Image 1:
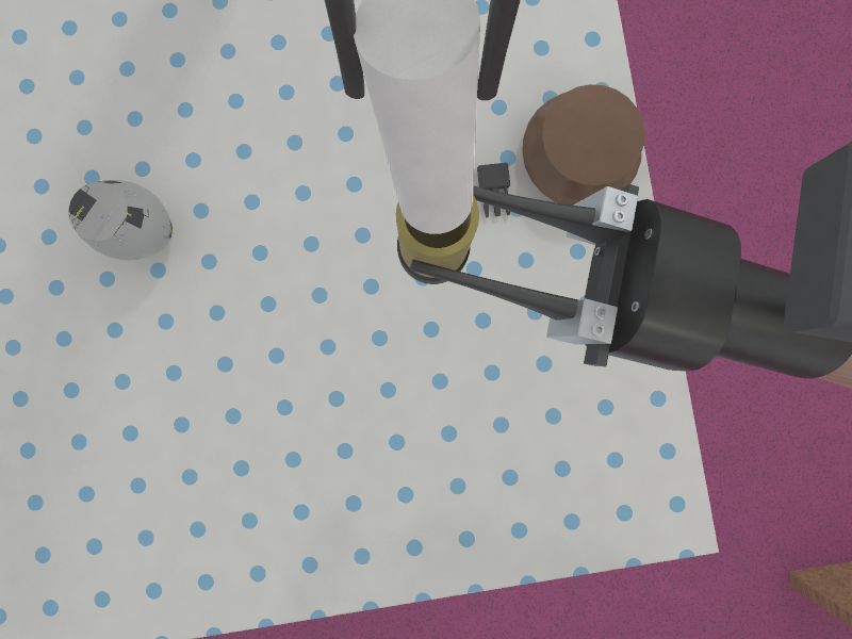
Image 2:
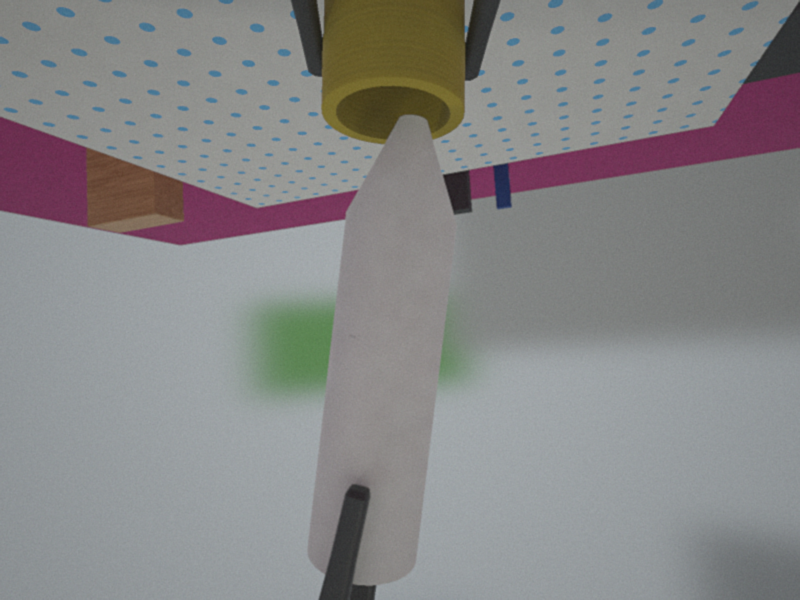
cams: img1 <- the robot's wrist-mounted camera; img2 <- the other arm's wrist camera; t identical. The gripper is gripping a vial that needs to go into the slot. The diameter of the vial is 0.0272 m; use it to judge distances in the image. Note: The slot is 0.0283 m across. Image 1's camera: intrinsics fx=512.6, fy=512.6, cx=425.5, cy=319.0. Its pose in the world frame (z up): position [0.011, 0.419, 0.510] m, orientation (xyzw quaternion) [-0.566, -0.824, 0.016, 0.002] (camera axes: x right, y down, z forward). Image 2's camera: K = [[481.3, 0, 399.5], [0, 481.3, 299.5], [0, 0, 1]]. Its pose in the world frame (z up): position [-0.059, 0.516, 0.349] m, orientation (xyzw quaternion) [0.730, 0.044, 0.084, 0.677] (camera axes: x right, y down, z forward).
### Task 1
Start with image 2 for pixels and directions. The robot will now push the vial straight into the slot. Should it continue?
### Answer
Not yet. Swing the vial's back end 6° right and 6° to the near side, pivoting on its leading end. Move the vial 5.0 mm left and 1.4 mm to the far side. Then push it straight in.
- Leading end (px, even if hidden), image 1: (438, 226)
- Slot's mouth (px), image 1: (437, 215)
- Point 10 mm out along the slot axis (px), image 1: (438, 207)
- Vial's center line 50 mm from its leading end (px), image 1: (432, 164)
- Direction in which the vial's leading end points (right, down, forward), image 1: [0.07, 0.22, 0.97]
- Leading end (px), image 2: (413, 120)
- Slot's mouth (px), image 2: (393, 115)
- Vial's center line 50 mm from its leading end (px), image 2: (389, 322)
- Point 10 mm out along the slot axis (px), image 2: (392, 155)
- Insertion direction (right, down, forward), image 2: [0.01, -1.00, 0.09]
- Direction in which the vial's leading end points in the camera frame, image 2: [0.12, -0.99, -0.02]
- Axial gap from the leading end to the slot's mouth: 1.7 mm
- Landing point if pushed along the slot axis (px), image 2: (413, 113)
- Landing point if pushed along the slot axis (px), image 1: (438, 227)
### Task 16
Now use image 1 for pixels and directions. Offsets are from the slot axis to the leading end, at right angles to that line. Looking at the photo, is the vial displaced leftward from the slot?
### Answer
No
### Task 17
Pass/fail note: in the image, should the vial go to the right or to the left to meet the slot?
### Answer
To the left
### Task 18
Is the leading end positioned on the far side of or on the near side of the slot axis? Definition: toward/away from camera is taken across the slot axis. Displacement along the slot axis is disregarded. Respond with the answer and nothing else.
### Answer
Near side
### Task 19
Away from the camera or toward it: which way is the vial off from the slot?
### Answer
toward
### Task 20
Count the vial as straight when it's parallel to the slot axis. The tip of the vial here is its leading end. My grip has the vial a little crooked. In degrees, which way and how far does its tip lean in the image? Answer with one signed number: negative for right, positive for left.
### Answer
-6°
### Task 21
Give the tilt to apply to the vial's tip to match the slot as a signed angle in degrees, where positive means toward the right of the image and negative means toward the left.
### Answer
-6°
